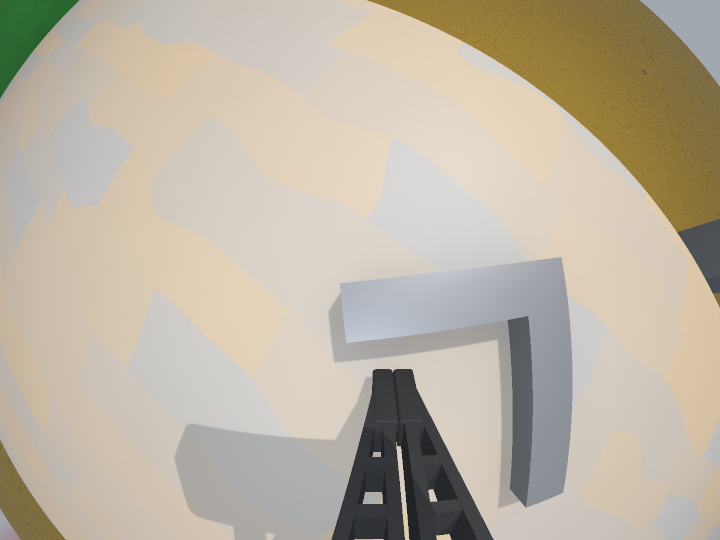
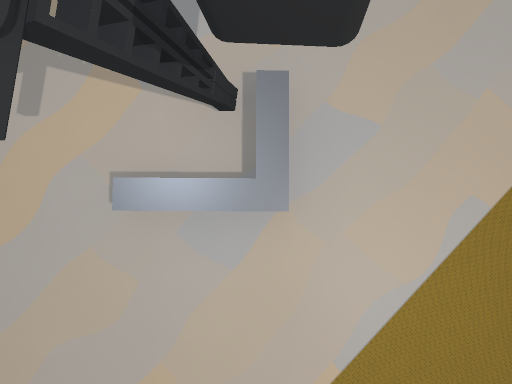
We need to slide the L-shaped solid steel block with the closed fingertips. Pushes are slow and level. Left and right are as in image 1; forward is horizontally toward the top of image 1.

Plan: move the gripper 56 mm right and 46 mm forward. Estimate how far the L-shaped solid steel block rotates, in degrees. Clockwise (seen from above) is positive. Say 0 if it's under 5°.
34
